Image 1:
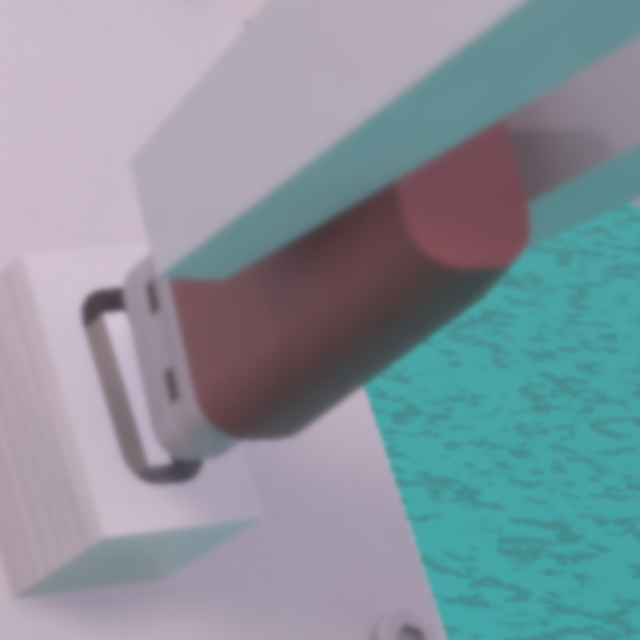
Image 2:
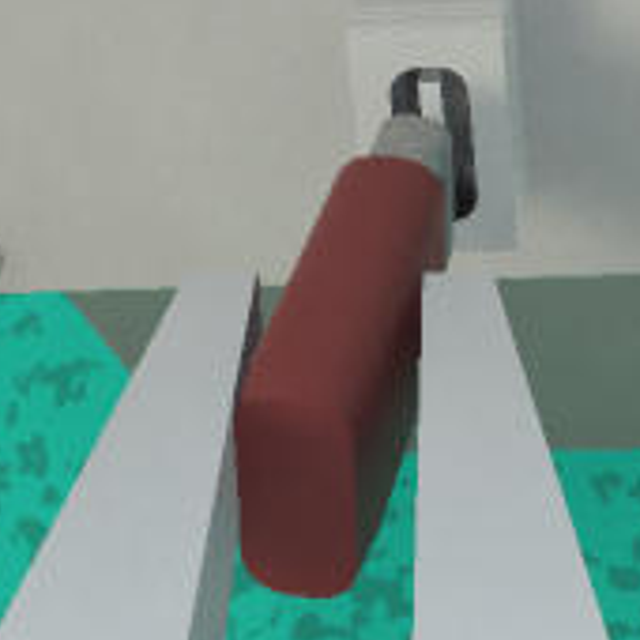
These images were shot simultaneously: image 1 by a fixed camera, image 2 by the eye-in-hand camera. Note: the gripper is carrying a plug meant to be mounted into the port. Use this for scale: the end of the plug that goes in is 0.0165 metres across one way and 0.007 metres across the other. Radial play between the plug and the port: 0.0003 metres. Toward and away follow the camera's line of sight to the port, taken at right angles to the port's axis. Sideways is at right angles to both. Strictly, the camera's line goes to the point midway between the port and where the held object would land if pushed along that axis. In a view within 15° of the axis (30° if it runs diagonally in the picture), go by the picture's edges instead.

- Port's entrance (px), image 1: (141, 384)
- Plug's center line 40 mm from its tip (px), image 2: (314, 451)
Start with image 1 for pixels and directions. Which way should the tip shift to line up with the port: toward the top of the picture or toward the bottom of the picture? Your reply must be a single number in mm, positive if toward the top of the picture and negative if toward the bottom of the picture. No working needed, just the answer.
0
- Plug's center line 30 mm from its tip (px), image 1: (342, 222)
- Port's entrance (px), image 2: (434, 146)
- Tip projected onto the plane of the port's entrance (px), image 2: (423, 152)
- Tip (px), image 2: (416, 190)
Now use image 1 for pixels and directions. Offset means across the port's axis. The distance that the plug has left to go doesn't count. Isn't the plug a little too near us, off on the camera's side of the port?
Yes
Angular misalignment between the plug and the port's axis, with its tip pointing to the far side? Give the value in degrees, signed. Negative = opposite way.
6
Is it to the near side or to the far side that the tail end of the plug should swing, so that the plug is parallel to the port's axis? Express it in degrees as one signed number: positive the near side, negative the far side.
-6
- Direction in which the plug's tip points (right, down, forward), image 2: [0.18, -0.49, 0.85]
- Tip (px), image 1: (177, 361)
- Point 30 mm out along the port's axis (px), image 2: (404, 315)
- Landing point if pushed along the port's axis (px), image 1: (132, 393)
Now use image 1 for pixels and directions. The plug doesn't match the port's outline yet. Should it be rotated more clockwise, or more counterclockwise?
It should be rotated more counterclockwise.
